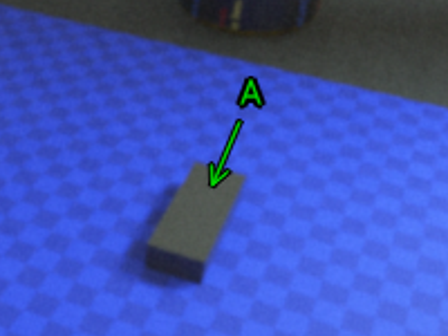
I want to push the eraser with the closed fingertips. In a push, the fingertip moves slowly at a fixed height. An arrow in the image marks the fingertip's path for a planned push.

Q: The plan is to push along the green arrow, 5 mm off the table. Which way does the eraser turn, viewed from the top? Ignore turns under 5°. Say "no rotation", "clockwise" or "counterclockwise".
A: no rotation
